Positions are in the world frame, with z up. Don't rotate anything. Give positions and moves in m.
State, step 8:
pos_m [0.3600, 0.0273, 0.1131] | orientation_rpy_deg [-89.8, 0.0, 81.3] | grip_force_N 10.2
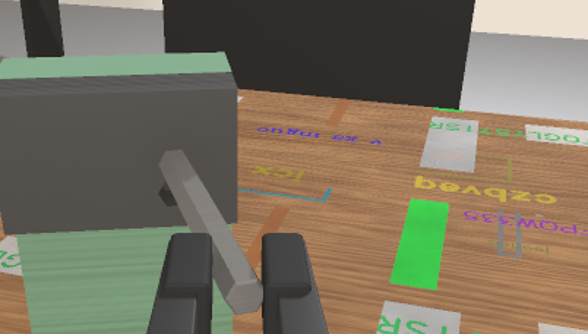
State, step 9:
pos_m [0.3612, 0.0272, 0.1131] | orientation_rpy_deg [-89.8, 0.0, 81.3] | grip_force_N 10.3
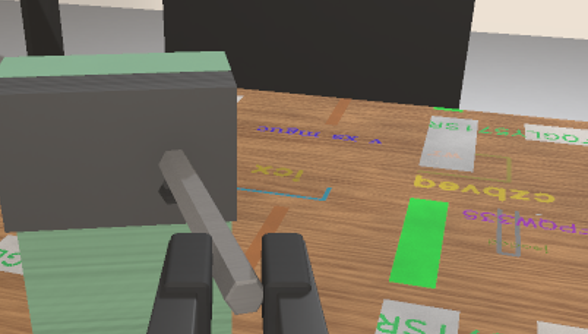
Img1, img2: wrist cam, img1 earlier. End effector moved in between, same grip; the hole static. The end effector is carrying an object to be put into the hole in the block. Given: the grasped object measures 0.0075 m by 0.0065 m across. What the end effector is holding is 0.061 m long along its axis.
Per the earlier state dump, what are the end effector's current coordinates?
[0.3612, 0.0272, 0.1131]
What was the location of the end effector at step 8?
[0.3600, 0.0273, 0.1131]
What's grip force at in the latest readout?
10.3 N
